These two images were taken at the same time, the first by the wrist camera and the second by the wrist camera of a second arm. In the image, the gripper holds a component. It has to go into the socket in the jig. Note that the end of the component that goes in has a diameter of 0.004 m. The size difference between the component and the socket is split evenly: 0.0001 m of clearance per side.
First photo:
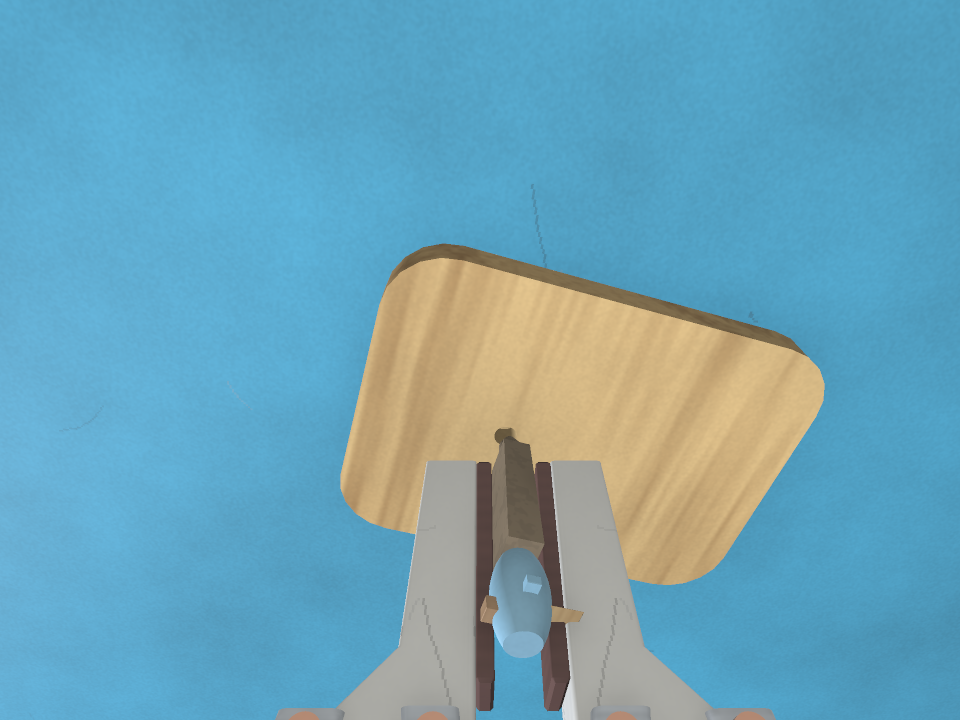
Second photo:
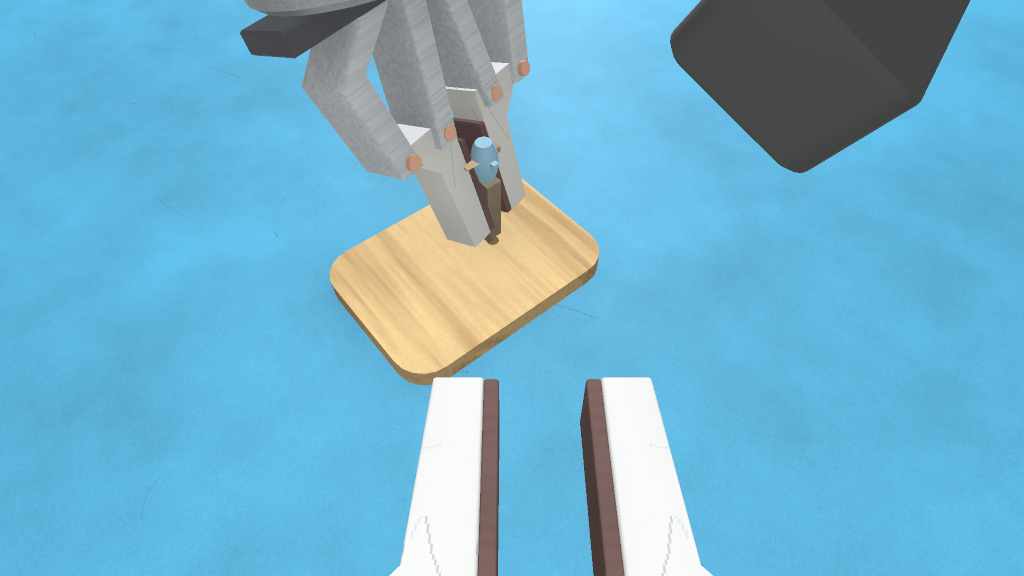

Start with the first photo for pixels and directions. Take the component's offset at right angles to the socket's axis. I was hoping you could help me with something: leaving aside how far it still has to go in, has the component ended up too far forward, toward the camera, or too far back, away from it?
back
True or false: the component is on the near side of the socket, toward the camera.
False
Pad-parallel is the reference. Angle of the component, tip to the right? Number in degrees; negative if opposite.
0
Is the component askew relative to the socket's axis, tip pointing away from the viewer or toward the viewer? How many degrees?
0 degrees
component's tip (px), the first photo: (509, 440)
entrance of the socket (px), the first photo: (505, 436)
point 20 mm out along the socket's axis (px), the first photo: (510, 510)
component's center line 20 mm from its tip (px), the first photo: (514, 516)
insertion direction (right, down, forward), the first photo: [0.00, -0.49, 0.87]
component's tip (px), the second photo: (489, 240)
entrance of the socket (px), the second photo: (492, 240)
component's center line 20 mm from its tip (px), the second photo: (486, 198)
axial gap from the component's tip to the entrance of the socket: 0 mm
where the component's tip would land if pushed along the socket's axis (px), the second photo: (489, 240)
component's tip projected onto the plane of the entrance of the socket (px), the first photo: (509, 440)
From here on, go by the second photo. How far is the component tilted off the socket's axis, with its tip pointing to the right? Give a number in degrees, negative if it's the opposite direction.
0
